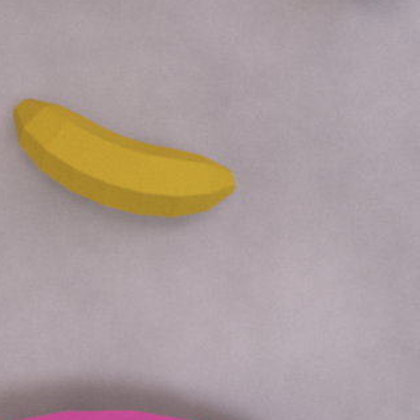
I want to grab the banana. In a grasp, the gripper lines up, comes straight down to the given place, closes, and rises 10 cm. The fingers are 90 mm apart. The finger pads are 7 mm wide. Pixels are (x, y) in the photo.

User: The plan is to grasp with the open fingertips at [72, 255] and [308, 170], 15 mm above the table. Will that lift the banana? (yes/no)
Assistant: no
